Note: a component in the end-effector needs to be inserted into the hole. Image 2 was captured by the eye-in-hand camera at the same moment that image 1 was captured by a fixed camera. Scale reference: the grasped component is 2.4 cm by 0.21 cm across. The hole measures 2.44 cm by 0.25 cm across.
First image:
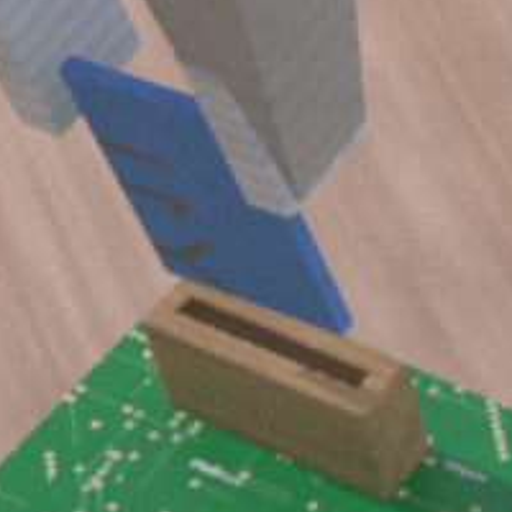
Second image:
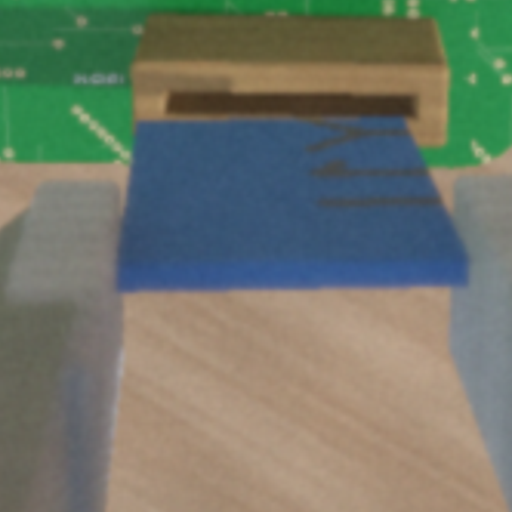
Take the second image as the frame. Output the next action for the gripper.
Tilt the component's rear end 4° left and 7° farther from the camera, pivoting on its leading end. Move the component 1.6 mm right and 1.3 mm farther from the camera. Then guide it straight in.
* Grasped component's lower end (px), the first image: [259, 297]
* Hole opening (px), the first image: [272, 340]
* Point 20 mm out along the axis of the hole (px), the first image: [233, 207]
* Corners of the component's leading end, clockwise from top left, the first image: [179, 259], [354, 323], [343, 338], [167, 273]
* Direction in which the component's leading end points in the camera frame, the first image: [0.19, 0.63, 0.75]
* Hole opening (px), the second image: [289, 105]
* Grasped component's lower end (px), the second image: [270, 129]
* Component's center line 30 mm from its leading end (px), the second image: [291, 264]
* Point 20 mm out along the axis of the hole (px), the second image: [286, 202]
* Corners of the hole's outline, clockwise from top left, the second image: [162, 92], [416, 95], [415, 119], [163, 116]
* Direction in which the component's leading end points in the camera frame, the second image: [-0.04, -0.18, 0.98]
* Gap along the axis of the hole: 8.6 mm
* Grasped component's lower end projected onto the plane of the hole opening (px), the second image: [272, 92]
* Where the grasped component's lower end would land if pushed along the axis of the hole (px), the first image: [276, 353]
